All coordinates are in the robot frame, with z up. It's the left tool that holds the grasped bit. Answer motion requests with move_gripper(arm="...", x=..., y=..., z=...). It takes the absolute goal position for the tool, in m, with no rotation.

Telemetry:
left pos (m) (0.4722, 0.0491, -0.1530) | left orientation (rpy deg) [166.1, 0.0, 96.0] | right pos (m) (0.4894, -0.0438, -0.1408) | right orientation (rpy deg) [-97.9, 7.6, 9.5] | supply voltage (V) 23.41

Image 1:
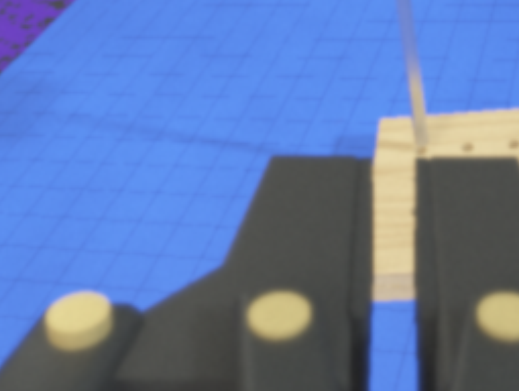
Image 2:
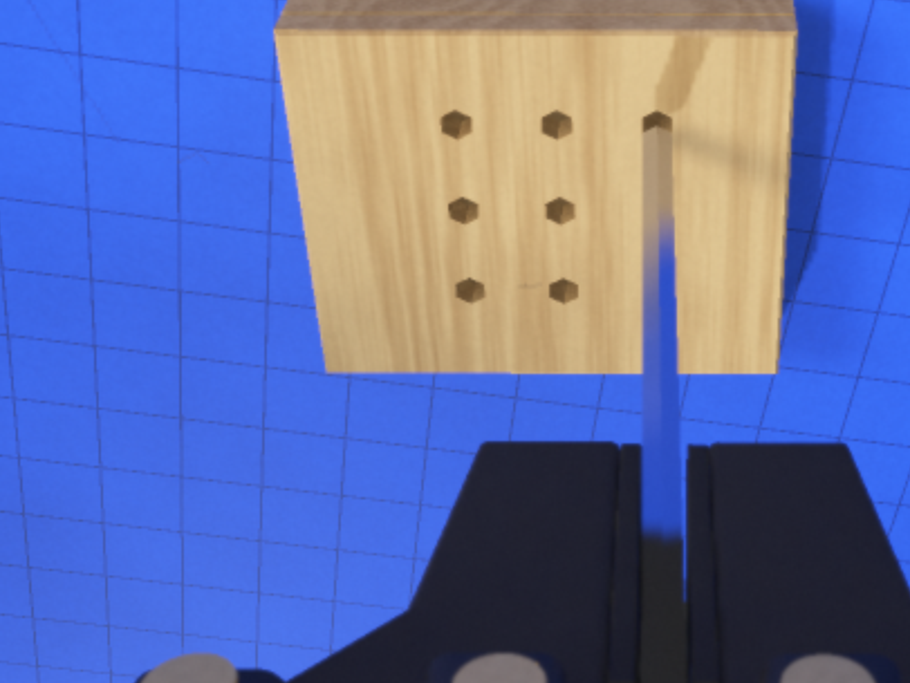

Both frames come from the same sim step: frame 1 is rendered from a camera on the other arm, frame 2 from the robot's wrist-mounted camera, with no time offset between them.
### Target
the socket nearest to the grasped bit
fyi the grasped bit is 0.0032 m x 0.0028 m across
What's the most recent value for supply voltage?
23.41 V
